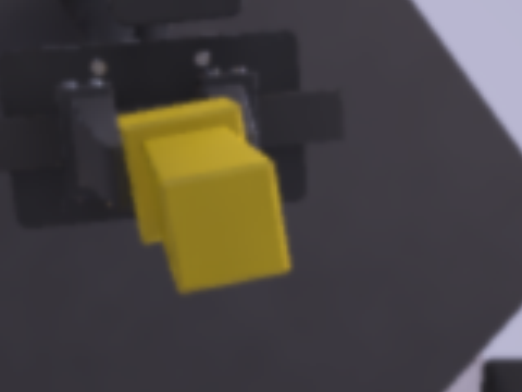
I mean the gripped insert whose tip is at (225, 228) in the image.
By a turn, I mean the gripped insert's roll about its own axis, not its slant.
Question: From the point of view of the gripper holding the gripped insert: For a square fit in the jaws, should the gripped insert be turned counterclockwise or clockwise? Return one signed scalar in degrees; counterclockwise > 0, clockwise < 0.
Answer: 5
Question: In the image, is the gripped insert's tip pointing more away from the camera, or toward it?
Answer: Toward
